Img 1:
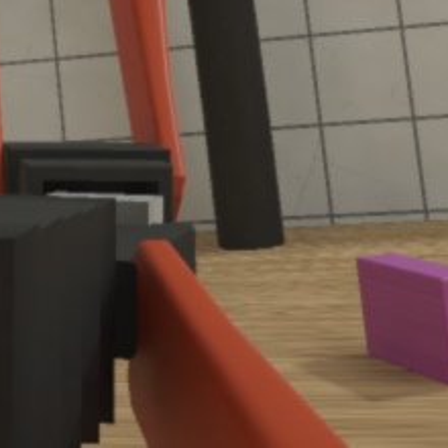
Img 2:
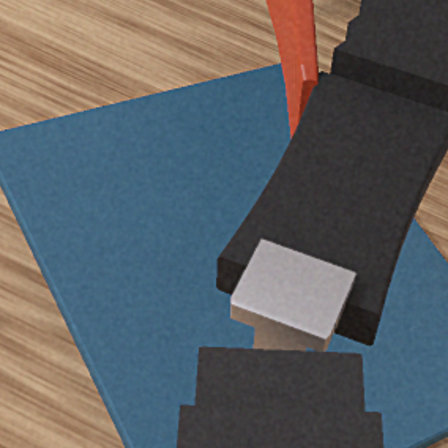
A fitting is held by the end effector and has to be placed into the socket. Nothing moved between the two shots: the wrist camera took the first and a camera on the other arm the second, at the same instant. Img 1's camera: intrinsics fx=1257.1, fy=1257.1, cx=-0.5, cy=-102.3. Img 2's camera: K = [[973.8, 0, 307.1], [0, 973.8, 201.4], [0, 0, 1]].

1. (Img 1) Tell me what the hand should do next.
Swing the fitting's tail end 21° right, pivoting on its tip. Then guide it straight in.
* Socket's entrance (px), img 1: [100, 240]
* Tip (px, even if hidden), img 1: [109, 249]
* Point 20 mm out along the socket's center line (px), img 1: [131, 265]
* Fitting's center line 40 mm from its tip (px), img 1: [22, 294]
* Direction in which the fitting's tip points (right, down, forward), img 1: [0.28, 0.16, 0.95]
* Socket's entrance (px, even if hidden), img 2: [275, 388]
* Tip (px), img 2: [274, 347]
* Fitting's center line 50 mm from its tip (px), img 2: [393, 90]
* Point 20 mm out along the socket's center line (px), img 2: [276, 256]
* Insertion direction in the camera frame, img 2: [0.01, 0.76, -0.65]
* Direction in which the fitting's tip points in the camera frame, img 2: [-0.35, 0.71, -0.61]
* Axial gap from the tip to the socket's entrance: 6.0 mm
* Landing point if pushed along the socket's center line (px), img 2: [274, 389]
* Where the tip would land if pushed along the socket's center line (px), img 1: [101, 242]

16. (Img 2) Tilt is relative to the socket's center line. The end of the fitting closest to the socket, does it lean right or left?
It leans left.

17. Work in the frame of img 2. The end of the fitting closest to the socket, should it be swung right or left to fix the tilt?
It should be swung right.
